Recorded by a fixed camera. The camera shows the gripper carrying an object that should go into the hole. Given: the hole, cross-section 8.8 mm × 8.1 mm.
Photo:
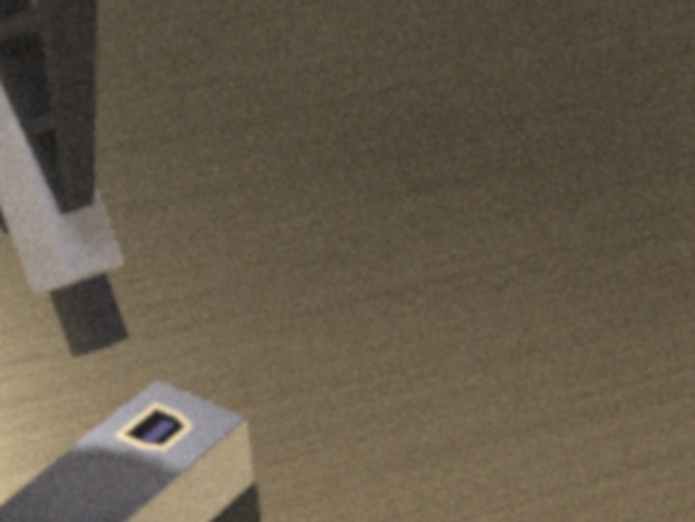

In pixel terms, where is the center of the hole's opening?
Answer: (157, 428)

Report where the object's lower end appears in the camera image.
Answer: (104, 347)

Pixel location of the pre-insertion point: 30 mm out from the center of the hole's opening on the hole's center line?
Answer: (136, 289)

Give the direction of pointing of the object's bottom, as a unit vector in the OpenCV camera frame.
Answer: [0.31, 0.94, 0.13]

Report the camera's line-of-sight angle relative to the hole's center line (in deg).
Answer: 51.0

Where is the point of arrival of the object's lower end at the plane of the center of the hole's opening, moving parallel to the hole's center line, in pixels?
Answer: (120, 445)

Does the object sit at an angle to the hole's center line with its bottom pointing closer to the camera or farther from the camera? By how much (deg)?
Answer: 31.6° closer

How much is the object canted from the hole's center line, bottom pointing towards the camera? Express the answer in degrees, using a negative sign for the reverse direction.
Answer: 31.6

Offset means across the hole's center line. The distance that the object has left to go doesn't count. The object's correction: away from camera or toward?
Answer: Away from the camera.

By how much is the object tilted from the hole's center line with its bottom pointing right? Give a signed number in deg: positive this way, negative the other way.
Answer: 11.0

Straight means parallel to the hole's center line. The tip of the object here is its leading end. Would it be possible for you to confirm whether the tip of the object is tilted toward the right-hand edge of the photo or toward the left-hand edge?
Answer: It is tilted toward the right-hand edge.
